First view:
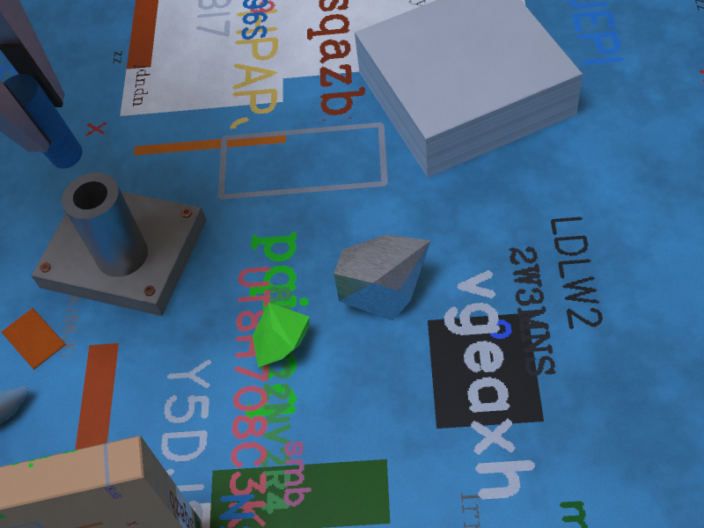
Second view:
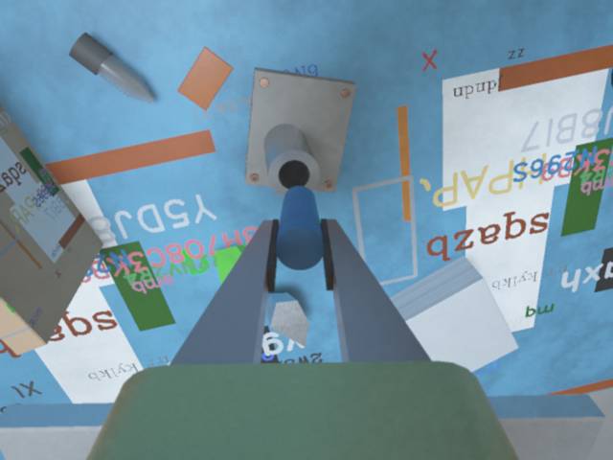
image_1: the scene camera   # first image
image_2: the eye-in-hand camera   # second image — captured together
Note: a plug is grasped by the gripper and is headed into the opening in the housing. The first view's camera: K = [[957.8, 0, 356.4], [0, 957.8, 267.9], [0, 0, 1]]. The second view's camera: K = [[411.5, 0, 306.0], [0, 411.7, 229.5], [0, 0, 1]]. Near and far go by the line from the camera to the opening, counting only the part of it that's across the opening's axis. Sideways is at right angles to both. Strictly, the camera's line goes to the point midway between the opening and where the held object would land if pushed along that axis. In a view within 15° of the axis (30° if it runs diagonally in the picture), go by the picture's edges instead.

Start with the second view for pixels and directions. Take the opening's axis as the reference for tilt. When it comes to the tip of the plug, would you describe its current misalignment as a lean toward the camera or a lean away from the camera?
Away
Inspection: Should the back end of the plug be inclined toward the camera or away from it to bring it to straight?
The back end should be inclined 5° away from the camera.
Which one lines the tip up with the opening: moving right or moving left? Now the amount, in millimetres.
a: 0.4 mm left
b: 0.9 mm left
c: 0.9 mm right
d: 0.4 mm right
c
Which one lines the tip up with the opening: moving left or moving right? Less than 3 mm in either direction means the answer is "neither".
neither
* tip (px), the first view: (66, 154)
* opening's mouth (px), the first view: (90, 195)
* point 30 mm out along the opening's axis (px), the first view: (66, 151)
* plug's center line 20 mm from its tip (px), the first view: (45, 127)
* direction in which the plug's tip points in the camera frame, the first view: [0.16, 0.44, 0.88]
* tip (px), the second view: (299, 200)
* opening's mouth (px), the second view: (294, 175)
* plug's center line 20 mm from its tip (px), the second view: (299, 220)
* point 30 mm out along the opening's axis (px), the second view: (301, 201)
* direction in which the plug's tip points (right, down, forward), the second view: [-0.02, -0.44, 0.90]
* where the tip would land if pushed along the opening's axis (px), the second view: (292, 175)
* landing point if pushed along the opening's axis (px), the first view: (89, 196)
